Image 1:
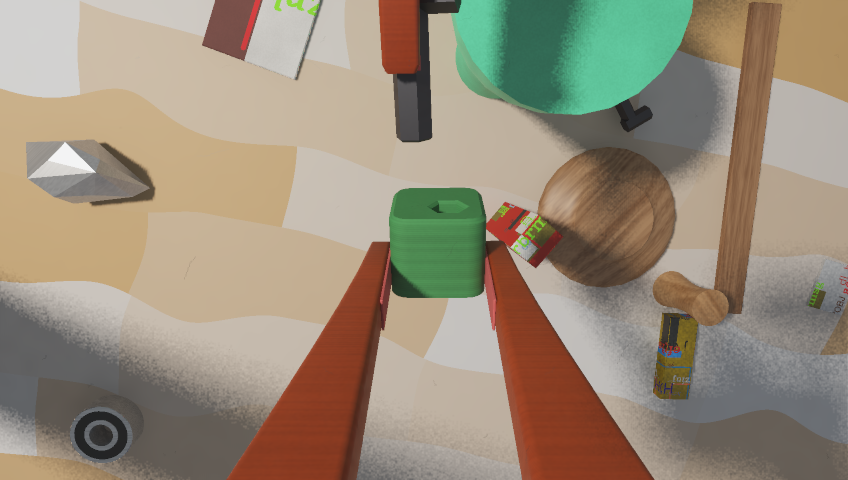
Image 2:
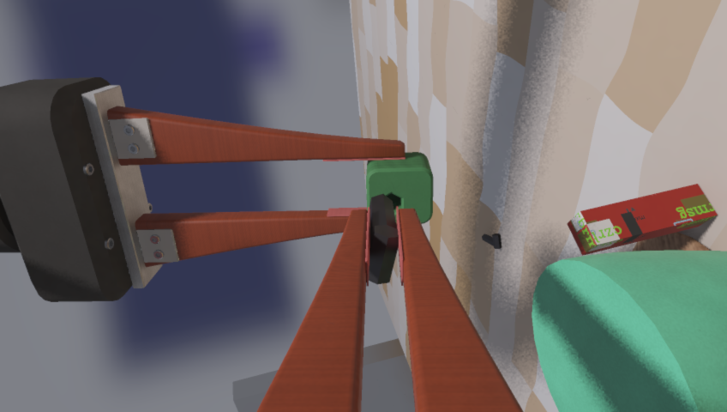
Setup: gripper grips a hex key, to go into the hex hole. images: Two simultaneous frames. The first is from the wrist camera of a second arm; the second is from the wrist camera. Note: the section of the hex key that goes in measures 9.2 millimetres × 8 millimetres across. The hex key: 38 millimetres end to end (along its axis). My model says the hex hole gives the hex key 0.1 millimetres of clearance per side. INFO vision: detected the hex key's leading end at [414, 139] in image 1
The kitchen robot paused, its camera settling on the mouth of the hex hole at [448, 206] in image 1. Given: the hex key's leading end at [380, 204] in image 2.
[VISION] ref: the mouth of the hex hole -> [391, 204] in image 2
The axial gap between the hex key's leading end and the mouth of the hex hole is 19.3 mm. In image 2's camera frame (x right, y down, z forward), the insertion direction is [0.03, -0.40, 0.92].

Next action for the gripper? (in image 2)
Turn the hex key 13 degrees counterclockwise, as seen from its rear end. Shift the hex key 4.4 mm right and 8.5 mm farther from the camera. Then push it straight in.
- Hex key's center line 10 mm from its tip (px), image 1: [412, 98]
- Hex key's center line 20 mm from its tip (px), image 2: [382, 226]
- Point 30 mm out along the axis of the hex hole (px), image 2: [394, 237]
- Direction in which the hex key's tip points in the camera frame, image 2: [0.00, -0.37, 0.93]
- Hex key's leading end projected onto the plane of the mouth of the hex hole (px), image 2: [380, 185]
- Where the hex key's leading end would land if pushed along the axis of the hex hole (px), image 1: [415, 212]

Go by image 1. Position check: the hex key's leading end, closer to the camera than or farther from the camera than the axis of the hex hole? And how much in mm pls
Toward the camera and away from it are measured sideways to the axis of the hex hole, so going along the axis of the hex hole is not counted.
4.4 mm closer

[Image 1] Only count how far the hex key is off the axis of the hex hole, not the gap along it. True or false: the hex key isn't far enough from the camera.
True

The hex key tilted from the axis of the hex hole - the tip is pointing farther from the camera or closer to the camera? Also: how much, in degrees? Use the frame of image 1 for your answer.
2 degrees closer

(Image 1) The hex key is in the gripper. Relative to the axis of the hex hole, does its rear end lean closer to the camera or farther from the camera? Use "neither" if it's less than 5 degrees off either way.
neither
